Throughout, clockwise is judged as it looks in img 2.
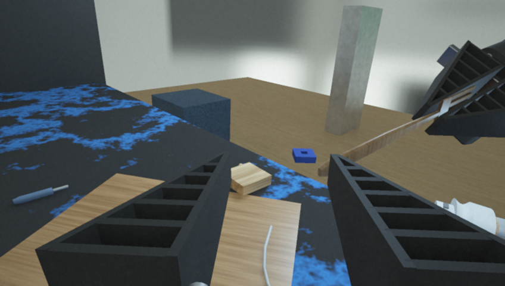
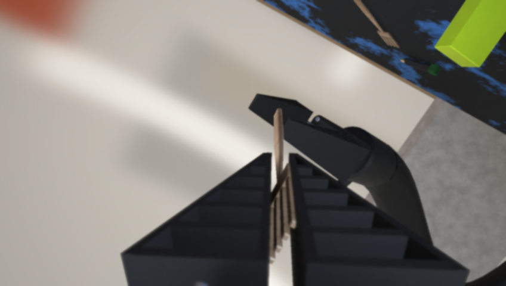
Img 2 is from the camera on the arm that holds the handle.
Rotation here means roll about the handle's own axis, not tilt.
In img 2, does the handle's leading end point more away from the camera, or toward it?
away
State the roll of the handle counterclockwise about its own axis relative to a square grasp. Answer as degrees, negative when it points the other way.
-23
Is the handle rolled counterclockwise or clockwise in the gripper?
clockwise
